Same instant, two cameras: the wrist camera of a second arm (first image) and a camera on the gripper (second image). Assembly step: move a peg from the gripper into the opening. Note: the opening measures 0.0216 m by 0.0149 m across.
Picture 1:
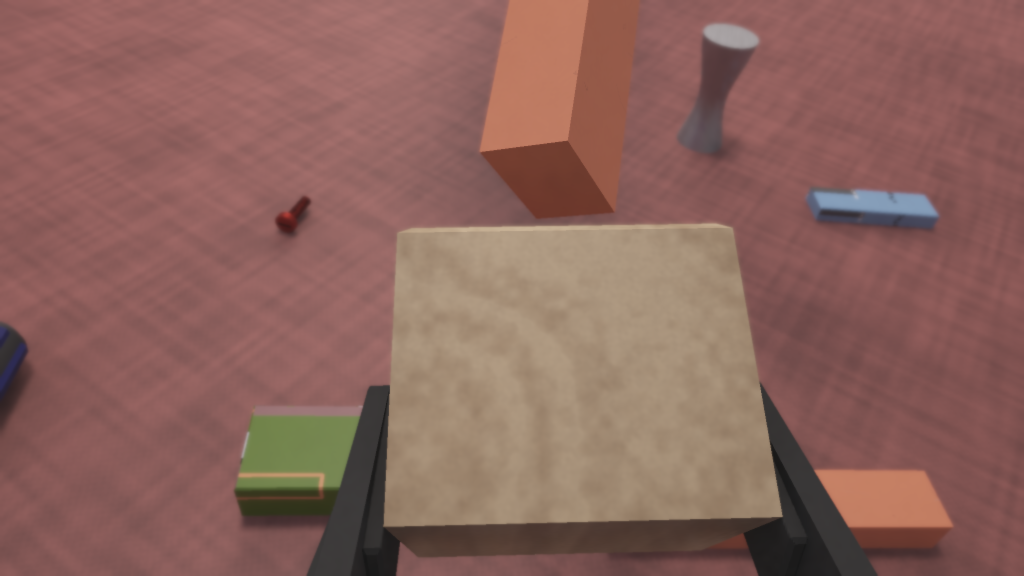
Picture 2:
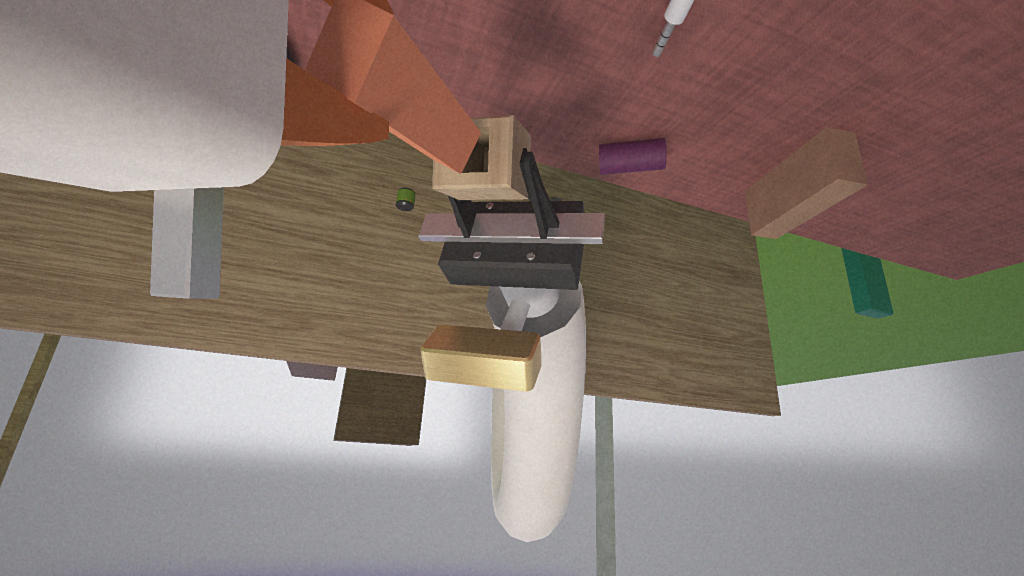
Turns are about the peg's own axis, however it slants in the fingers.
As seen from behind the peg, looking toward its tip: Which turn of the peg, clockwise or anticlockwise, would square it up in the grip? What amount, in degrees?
25° anticlockwise
